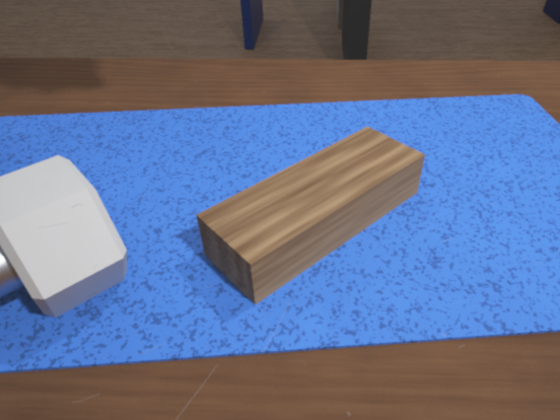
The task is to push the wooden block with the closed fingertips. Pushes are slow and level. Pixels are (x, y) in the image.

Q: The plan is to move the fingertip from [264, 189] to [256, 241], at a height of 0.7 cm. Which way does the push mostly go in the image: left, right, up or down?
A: down

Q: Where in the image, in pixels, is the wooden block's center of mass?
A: [319, 202]

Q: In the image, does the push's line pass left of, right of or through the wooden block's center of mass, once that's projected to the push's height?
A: Left of it

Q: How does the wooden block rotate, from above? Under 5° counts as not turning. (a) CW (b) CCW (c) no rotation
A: b
